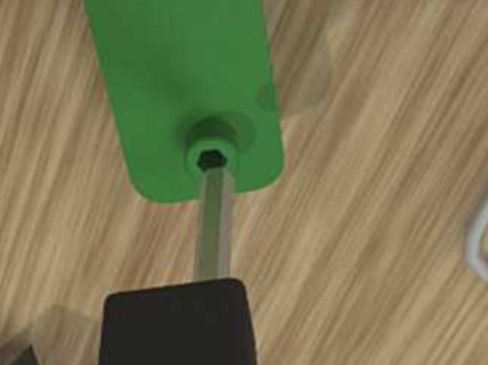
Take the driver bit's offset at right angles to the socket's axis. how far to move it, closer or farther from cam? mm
farther, 3 mm

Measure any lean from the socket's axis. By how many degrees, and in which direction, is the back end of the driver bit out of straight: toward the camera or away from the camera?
5°, toward the camera

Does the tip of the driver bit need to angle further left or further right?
Further left

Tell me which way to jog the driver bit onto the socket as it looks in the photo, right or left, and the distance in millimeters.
Left, 1 millimeter

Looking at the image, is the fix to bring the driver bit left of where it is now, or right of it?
The fix is to bring it left.

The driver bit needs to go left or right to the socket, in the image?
Left
